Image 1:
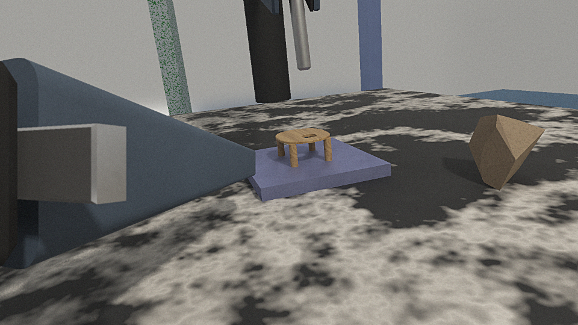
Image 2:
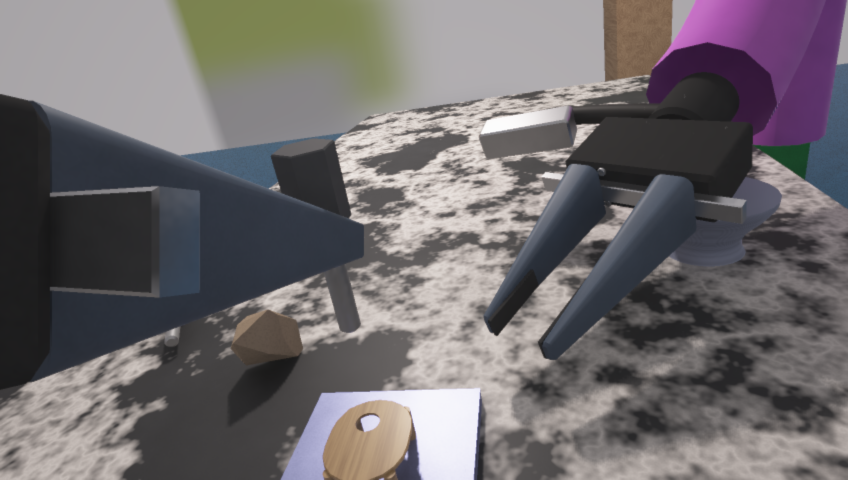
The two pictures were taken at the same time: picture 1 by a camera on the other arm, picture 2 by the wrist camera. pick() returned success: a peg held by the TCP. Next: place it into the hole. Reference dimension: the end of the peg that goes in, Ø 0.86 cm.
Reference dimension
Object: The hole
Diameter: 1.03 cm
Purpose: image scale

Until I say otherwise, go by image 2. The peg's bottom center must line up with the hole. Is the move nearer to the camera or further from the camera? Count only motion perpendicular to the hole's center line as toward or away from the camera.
nearer
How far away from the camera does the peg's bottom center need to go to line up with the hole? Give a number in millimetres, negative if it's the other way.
-4.8
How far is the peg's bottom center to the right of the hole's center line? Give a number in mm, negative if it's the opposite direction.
3.9
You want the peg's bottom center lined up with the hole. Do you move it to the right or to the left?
left
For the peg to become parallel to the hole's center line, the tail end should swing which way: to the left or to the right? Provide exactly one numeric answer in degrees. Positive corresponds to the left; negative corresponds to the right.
1
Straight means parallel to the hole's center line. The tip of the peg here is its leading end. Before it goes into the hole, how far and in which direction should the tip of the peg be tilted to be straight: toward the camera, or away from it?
2° toward the camera
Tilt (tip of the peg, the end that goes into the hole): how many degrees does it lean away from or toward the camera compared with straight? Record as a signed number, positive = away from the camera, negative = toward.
2°
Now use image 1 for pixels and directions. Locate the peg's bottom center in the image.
(304, 70)
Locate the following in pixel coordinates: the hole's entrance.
(309, 135)
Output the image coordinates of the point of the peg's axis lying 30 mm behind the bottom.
(298, 18)
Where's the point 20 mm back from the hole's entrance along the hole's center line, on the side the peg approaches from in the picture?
(306, 106)
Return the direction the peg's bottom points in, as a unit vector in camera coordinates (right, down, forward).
[0.14, 0.96, 0.26]
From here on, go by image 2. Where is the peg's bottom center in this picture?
(350, 328)
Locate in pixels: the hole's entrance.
(367, 421)
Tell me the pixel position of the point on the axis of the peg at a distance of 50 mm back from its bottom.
(320, 213)
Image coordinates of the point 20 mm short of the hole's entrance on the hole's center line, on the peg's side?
(356, 384)
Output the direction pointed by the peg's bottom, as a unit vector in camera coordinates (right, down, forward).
[0.15, 0.89, 0.44]
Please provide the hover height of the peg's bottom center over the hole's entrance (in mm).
43.0 mm
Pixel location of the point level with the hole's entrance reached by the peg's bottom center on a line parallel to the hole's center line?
(374, 411)
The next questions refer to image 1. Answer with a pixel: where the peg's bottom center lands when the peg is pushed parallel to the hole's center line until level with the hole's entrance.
(310, 137)
